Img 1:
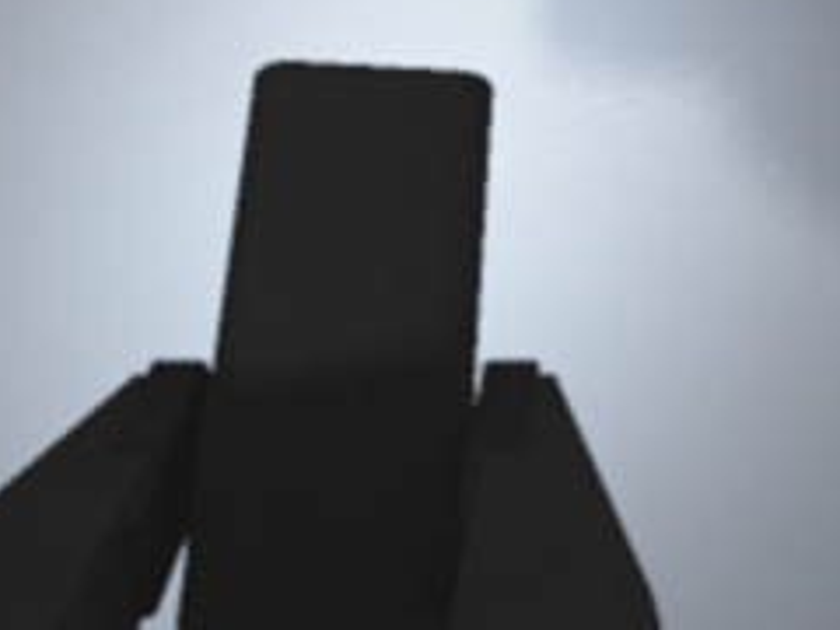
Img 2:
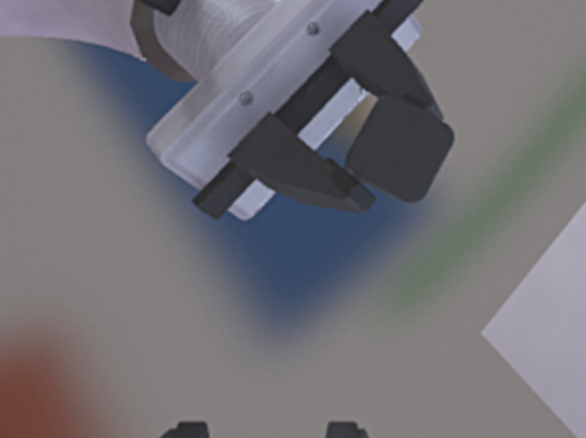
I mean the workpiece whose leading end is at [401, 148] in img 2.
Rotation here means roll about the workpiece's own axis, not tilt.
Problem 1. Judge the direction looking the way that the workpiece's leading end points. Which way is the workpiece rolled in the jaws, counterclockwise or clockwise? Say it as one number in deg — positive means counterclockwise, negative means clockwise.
-13
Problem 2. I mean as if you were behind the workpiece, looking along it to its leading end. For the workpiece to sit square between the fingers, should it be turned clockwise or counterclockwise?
counterclockwise
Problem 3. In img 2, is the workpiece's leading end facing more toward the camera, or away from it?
toward
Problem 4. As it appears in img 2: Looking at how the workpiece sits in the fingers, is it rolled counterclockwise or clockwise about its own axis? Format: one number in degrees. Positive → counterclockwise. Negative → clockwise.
13
